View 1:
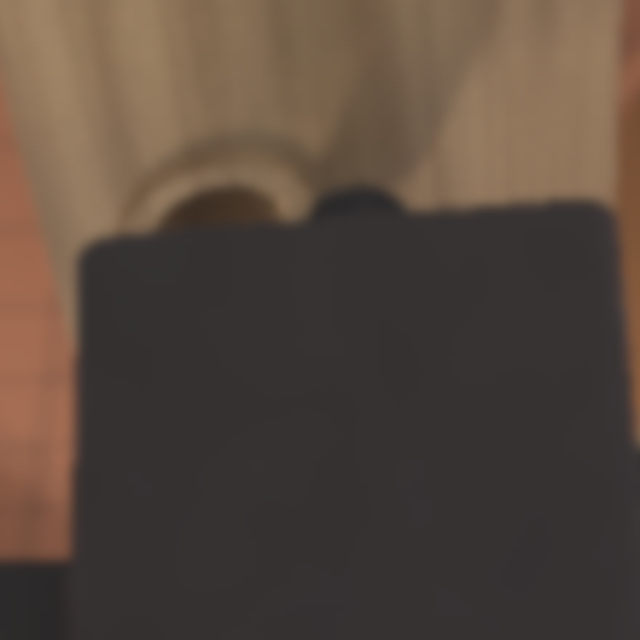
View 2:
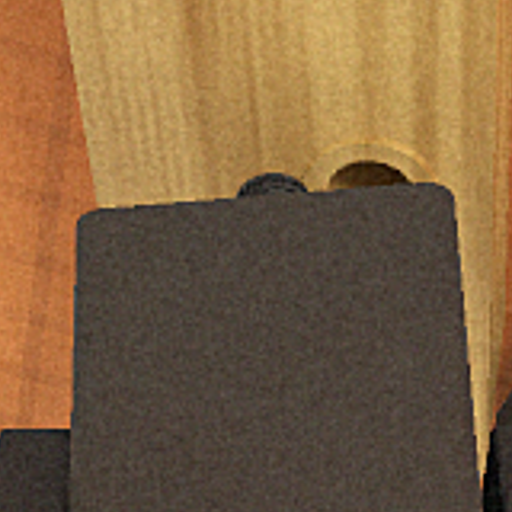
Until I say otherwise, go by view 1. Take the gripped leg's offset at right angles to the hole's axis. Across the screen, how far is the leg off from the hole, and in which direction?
9.7 mm to the right
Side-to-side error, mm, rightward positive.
9.7 mm
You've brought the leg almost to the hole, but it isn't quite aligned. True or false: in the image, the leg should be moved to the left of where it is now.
True
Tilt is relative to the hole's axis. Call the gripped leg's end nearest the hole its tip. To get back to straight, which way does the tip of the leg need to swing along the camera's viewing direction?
Toward the camera
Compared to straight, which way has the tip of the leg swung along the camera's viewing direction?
Away from the camera
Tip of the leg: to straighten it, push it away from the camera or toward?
Toward
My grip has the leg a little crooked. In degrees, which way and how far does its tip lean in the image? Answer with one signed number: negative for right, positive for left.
-10°
